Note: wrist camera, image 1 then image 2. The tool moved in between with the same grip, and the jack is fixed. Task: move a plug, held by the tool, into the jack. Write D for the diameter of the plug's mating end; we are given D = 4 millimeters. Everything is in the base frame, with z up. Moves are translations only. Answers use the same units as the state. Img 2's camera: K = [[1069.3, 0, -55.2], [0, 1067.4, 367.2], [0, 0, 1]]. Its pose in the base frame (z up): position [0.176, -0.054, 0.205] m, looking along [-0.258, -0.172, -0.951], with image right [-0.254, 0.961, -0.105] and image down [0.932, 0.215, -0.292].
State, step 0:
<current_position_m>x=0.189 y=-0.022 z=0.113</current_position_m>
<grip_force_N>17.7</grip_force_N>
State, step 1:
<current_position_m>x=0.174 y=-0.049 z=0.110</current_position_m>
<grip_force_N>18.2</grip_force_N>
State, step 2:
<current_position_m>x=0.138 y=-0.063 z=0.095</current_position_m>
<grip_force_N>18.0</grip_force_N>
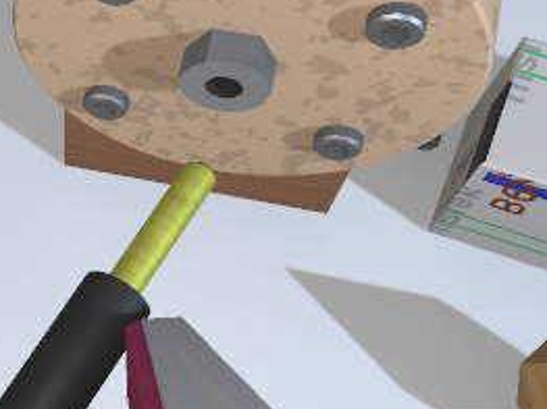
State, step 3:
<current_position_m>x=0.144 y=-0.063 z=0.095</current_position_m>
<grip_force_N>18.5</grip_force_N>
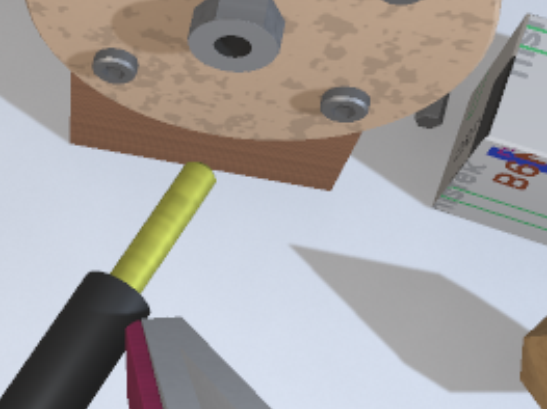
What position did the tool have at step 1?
x=0.174 y=-0.049 z=0.110
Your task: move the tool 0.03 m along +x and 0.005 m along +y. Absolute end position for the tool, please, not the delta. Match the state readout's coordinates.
x=0.174 y=-0.058 z=0.095
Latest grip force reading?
18.5 N
